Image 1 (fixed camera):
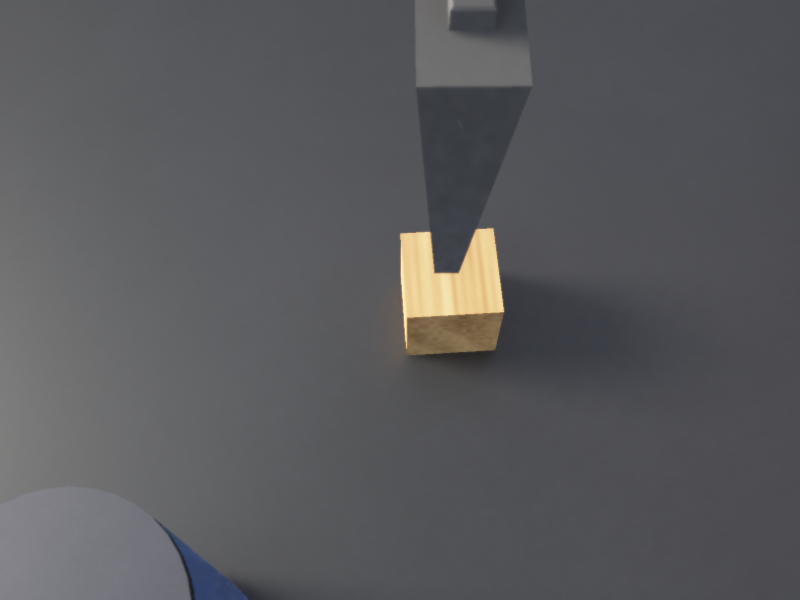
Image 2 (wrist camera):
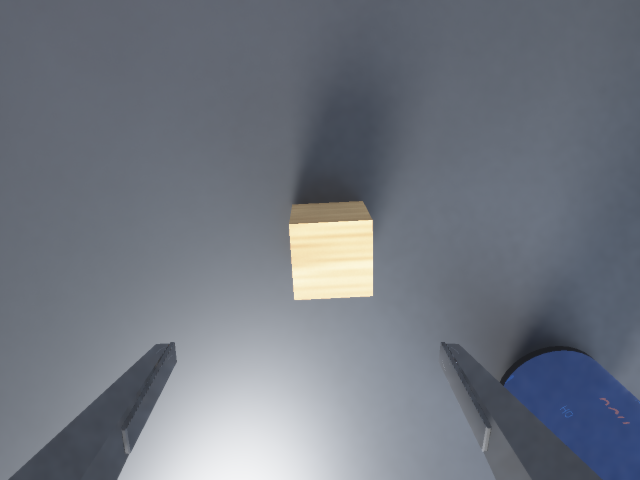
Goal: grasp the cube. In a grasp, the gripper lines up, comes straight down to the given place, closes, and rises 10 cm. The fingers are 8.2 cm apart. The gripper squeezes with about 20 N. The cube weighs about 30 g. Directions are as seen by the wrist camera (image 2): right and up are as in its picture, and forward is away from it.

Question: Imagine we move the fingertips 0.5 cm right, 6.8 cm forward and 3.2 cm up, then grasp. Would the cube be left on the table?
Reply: No.

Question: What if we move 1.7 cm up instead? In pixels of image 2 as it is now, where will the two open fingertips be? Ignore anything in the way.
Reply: [176, 296] and [439, 297]

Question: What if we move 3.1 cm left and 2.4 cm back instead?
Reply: [23, 376] and [345, 375]

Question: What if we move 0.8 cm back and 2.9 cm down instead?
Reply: [166, 458] and [446, 456]

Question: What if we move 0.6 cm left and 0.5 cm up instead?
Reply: [155, 336] and [419, 336]

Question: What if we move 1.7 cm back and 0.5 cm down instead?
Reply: [154, 386] and [456, 385]

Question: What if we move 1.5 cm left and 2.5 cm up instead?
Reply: [129, 269] and [393, 270]
